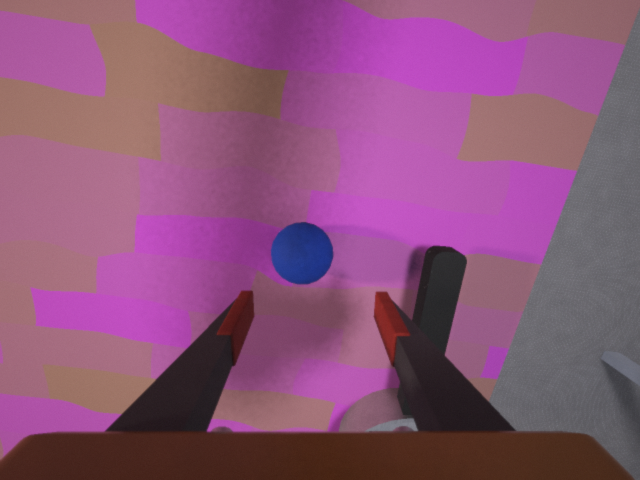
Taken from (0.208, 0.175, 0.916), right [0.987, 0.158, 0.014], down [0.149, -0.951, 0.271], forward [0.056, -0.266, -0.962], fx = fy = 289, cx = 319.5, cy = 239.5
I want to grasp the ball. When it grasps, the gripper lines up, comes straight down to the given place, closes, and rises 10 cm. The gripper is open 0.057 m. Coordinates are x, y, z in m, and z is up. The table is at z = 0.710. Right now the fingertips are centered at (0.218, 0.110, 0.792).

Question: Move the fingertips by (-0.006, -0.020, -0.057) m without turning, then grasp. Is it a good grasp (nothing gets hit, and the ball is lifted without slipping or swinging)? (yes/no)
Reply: no

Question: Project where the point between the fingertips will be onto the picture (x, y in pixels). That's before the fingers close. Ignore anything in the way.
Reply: (300, 289)

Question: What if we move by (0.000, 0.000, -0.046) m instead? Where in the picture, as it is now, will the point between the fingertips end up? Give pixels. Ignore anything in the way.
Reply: (314, 268)

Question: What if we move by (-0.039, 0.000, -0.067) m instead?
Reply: (259, 249)

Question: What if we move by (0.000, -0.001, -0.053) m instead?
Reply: (314, 266)

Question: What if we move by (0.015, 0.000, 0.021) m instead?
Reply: (350, 334)

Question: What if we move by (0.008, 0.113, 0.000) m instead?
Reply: (383, 36)

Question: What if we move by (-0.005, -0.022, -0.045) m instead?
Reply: (302, 299)
